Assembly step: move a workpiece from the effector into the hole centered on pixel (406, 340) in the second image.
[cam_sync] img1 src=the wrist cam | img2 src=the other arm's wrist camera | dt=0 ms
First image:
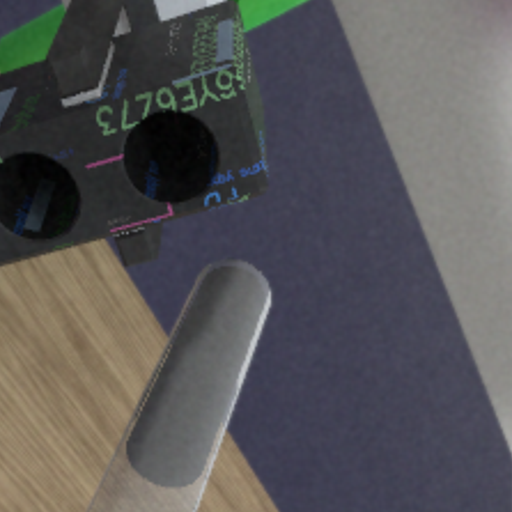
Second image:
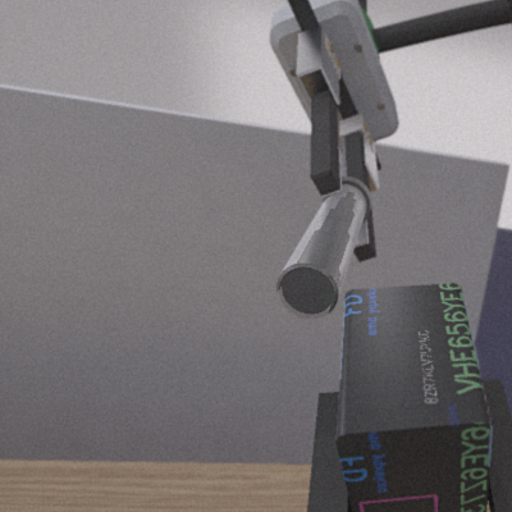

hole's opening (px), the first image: (170, 159)
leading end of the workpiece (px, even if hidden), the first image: (233, 291)
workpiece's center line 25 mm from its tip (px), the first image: (209, 350)
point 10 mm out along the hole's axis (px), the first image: (167, 178)
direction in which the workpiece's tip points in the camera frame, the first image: [0.26, -0.66, 0.71]
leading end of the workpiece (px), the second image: (307, 293)
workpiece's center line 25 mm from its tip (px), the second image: (320, 263)
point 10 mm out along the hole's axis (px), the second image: (405, 319)
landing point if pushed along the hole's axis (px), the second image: (302, 326)
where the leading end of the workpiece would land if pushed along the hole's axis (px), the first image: (233, 258)
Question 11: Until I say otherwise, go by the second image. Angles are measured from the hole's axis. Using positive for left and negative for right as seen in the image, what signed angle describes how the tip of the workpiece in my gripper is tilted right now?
5°
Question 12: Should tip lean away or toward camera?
away
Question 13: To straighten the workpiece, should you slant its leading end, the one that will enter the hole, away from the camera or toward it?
away
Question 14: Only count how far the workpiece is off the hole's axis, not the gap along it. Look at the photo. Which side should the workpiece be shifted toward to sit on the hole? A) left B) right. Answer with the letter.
B
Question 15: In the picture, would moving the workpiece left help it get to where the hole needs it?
No
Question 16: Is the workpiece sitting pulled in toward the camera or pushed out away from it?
Pulled in toward the camera, 3.3 mm.
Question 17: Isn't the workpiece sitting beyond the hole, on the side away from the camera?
No
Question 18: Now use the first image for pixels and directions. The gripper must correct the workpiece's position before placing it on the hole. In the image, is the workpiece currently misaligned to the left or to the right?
To the right
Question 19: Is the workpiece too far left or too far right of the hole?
right
